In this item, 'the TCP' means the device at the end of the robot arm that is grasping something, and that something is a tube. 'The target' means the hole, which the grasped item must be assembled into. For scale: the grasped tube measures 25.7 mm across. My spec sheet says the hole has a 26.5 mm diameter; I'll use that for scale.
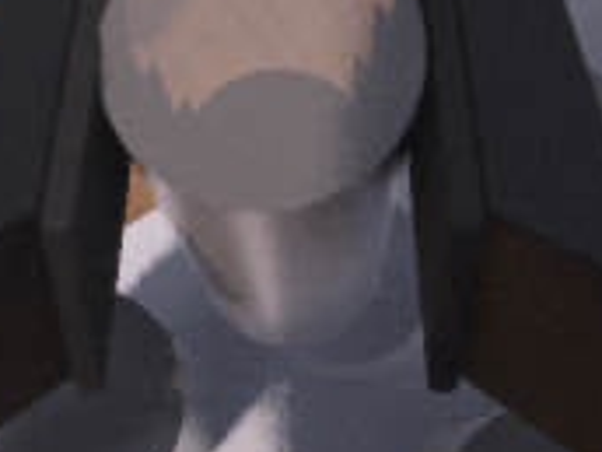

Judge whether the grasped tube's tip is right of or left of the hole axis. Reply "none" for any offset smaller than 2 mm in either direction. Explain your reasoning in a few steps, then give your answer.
Tip at (290, 252), hole at (347, 273)
Gap along the axis ≈ 19.9 mm
Pushed straight in, it lands at (292, 271)
Its miss has a component of 55.9 px left
Scale that way ≈ 6.44 px/mm
Offset = 55.9 / 6.44 = 8.7 mm
So: left
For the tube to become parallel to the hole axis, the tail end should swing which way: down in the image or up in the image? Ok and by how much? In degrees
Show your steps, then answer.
Tip at (290, 252)
50 mm back along its center line: (278, 165)
If it were straight, that would be at (287, 180)
The difference has a component of 14.9 px up in the image
At about 9.58 px/mm, that's 14.9 / 9.58 = 1.6 mm
Its tail end leans asin(1.6 / 50) = 2° that way, so its tip points down in the image
So: down, 2°
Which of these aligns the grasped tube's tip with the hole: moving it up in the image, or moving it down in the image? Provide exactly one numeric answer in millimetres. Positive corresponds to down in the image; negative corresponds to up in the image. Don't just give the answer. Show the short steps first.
Tip at (290, 252), hole at (347, 273)
Gap along the axis ≈ 19.9 mm
Pushed straight in, it lands at (292, 271)
Its miss has a component of 1.9 px up in the image
Scale that way ≈ 6.68 px/mm
Offset = 1.9 / 6.68 = 0.3 mm
So: +0.3
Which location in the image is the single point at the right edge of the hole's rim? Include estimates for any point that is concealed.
(433, 273)
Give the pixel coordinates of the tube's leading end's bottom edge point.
(290, 338)
